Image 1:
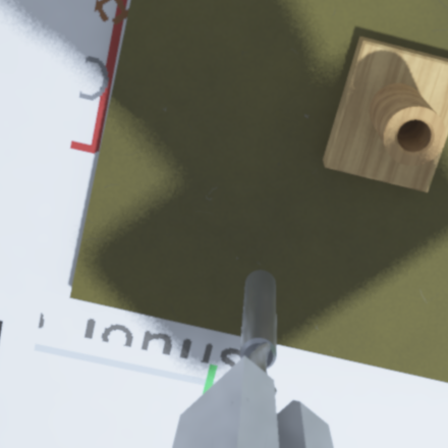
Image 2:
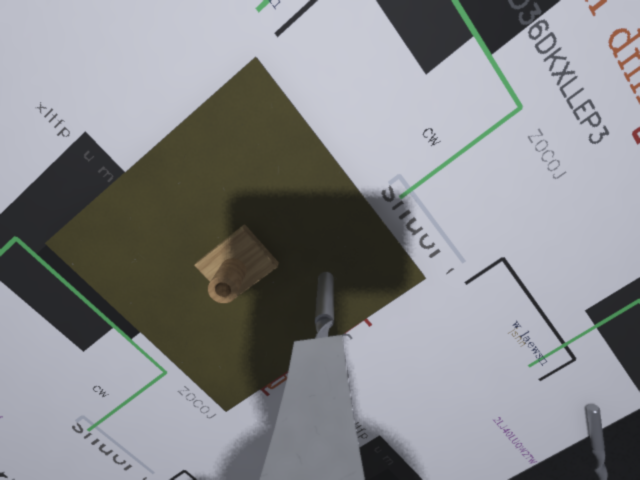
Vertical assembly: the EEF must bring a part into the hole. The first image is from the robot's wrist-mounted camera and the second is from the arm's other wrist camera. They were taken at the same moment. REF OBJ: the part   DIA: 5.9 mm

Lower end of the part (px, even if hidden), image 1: (260, 282)
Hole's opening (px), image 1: (414, 136)
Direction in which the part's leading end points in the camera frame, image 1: [0.02, -0.24, 0.97]
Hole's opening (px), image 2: (222, 290)
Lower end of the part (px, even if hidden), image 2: (325, 278)
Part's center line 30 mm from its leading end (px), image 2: (324, 326)
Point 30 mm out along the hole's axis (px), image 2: (198, 334)
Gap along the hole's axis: 1 mm
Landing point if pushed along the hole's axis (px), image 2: (325, 276)
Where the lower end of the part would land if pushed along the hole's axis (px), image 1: (260, 279)
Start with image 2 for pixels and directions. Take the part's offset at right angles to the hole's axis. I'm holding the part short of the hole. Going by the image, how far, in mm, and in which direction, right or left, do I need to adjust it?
37 mm, left
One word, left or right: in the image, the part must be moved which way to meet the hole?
left
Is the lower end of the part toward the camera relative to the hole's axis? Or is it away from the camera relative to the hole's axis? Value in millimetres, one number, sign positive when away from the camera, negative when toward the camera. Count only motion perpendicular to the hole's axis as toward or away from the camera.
-17
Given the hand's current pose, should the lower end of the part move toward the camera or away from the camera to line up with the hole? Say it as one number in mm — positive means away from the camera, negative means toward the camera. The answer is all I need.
+17
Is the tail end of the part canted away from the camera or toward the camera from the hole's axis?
Away
